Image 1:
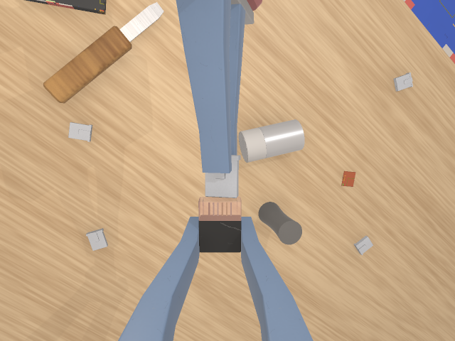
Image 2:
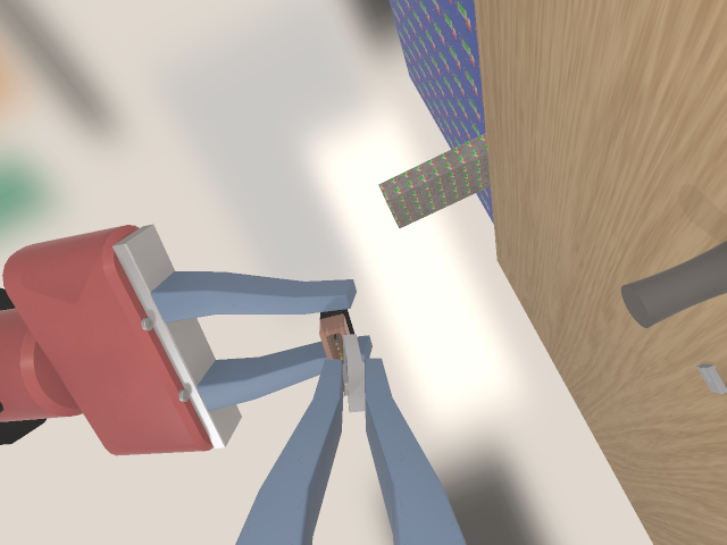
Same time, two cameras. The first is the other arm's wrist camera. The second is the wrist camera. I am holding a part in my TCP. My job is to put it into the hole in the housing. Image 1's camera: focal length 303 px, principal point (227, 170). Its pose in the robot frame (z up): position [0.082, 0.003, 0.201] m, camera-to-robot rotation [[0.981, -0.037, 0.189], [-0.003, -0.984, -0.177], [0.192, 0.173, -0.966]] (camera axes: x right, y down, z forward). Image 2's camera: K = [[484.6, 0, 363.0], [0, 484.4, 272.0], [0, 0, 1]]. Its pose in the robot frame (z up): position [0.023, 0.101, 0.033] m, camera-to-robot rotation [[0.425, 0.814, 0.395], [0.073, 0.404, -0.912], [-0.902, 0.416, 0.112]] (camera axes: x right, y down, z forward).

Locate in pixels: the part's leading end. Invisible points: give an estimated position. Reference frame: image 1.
(221, 196)
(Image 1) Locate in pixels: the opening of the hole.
(220, 199)
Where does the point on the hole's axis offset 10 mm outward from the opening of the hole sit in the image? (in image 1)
(220, 177)
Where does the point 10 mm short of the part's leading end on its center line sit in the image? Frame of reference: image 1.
(221, 175)
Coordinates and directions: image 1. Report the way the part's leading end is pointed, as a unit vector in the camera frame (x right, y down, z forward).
[0.00, 0.99, 0.13]
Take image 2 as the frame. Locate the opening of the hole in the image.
(339, 353)
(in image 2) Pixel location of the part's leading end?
(350, 353)
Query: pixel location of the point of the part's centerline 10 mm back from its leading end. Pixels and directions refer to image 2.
(353, 371)
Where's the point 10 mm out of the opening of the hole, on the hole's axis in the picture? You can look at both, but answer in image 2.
(339, 371)
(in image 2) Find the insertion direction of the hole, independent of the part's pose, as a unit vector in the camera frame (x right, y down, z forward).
[-0.06, -0.41, 0.91]
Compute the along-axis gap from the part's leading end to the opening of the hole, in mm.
0.3
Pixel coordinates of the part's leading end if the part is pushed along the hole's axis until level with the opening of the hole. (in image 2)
(350, 353)
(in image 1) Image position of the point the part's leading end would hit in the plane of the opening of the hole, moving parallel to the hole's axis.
(221, 197)
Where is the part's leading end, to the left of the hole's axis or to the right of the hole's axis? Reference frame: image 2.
right
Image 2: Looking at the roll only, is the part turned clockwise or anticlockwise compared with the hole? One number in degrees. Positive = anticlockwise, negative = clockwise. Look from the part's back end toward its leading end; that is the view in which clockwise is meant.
-13.1
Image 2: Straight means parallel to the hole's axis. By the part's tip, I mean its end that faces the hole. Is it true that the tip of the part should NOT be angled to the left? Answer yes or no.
yes
